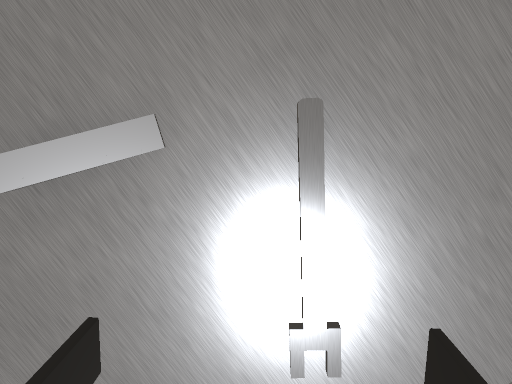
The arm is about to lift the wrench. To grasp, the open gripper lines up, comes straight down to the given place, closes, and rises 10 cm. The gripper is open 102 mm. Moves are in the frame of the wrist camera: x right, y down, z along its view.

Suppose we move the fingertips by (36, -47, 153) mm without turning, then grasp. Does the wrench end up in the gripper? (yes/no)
yes

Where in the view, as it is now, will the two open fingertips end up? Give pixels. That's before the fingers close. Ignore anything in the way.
(237, 193) and (382, 197)

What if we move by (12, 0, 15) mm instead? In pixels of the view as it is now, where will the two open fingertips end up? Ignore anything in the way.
(151, 328) and (442, 338)

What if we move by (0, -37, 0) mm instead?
(100, 226) and (426, 235)
